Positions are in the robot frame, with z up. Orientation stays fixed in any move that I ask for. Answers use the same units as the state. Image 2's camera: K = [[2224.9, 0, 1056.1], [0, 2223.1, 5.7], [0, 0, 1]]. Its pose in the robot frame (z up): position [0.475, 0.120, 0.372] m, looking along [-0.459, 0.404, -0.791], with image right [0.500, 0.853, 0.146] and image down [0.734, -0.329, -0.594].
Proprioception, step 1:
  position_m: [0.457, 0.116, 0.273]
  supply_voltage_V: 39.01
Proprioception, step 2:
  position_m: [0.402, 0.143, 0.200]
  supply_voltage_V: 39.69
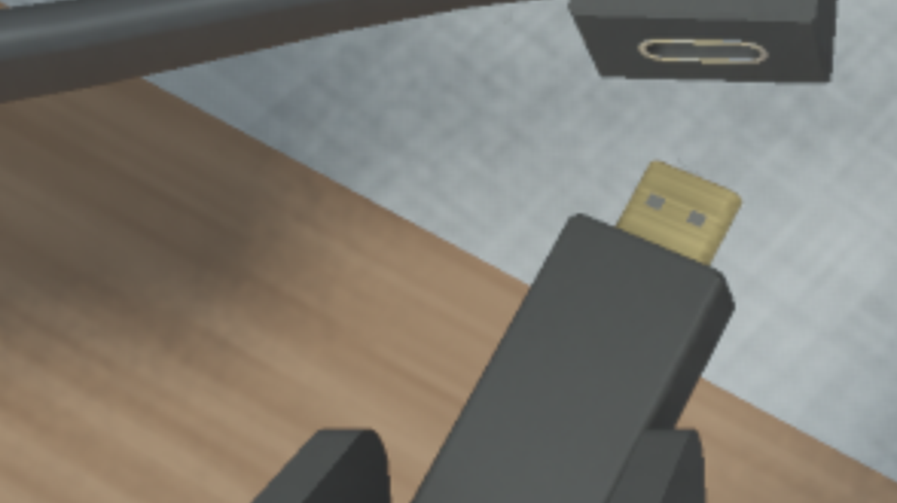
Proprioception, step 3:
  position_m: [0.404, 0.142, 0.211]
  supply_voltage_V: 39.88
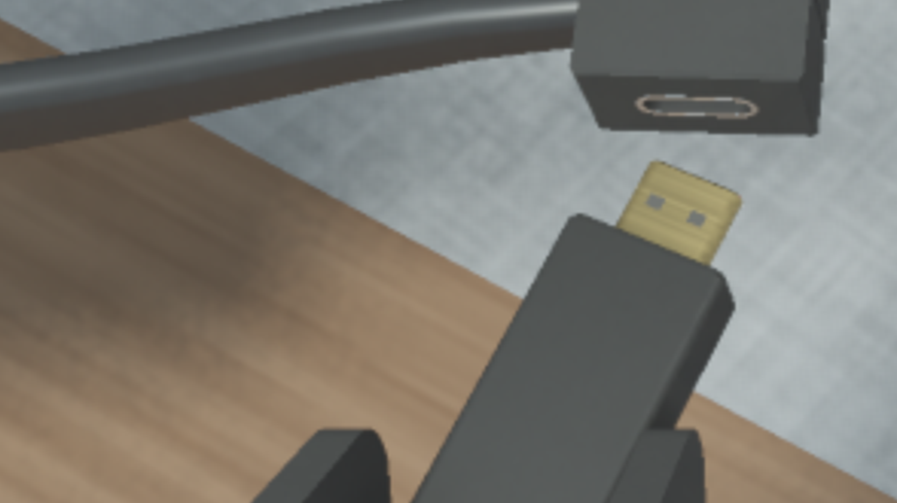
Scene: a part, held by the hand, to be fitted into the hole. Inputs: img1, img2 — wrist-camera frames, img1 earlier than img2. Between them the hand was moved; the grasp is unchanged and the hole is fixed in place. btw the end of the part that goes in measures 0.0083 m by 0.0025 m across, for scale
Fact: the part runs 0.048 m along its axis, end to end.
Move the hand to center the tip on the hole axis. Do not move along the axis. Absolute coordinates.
[0.404, 0.141, 0.215]
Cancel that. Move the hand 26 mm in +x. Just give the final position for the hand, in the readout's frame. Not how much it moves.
[0.430, 0.142, 0.211]
